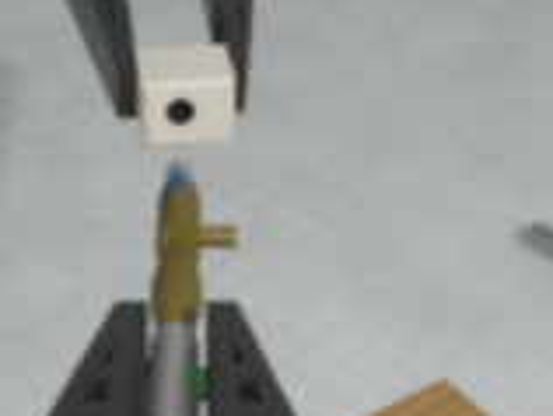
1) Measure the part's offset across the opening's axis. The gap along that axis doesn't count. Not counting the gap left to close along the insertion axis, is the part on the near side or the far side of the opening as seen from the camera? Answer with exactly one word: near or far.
far
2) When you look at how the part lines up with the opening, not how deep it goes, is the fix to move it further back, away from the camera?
No
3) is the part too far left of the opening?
yes
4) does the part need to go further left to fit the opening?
no
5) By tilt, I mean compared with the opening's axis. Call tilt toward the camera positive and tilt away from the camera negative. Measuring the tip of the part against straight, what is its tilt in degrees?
-9°
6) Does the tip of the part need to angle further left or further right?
Further left
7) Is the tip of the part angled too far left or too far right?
Too far right
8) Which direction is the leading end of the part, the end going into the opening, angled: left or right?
right
